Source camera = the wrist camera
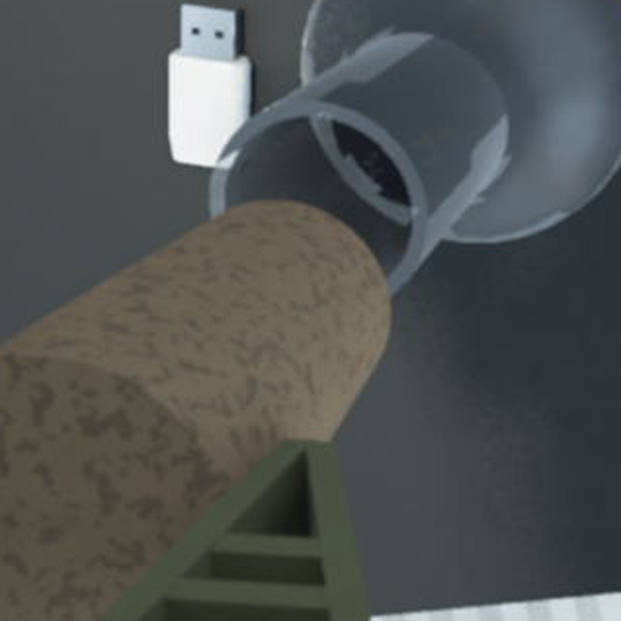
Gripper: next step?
Shift the held plug 10.2 mm left and 2.8 mm down in the image. Then slide it straight in.
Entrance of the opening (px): (317, 210)
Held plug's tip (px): (282, 305)
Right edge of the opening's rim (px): (412, 213)
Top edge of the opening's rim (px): (311, 116)
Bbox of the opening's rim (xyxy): [224, 116, 411, 301]
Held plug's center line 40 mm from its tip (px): (84, 499)
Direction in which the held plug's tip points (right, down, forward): [0.08, -0.25, 0.97]
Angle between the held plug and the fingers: 0.0°
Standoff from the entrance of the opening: 38.1 mm
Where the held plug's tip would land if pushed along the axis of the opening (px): (398, 191)
